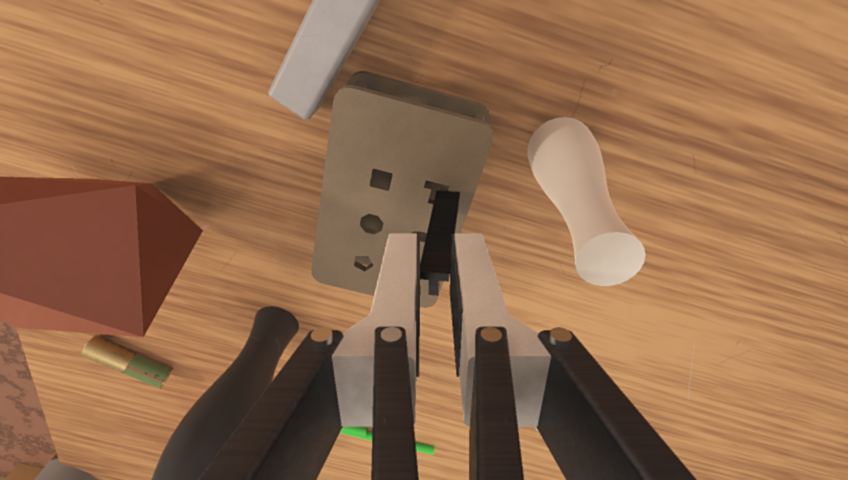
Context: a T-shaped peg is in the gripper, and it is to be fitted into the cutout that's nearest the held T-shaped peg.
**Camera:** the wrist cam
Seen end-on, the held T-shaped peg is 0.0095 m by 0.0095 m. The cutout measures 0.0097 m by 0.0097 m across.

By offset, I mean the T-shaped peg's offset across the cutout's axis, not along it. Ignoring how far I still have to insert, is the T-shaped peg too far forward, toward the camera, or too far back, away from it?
It's too far back.
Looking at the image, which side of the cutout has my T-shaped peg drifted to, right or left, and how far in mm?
Right, 5.7 mm
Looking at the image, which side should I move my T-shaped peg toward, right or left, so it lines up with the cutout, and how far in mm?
Left, 5.7 mm
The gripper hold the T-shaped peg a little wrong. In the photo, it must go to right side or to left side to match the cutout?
Left side
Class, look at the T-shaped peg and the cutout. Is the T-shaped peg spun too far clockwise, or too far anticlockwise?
anticlockwise
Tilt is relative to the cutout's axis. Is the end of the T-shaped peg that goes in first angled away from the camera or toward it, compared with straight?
toward
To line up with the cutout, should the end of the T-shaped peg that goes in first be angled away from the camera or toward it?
away
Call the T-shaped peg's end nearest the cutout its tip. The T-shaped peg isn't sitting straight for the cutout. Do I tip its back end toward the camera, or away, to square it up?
Toward
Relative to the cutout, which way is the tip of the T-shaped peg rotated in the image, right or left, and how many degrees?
Right, 3 degrees
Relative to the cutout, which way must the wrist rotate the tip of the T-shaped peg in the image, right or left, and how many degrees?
Left, 3 degrees
